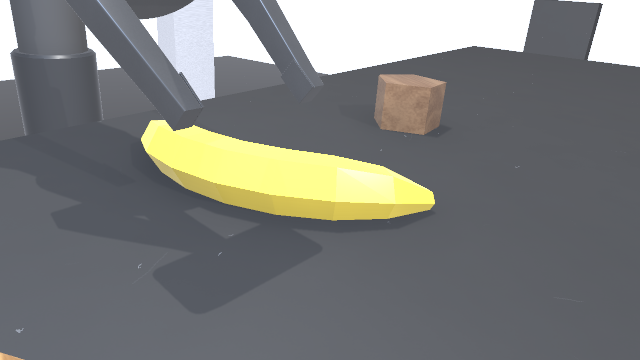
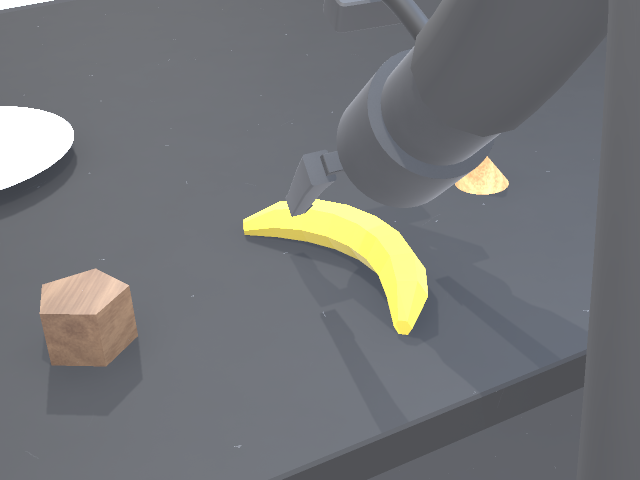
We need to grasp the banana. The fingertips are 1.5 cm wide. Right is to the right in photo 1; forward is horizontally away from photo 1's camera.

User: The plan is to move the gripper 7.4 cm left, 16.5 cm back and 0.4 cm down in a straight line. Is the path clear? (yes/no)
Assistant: yes
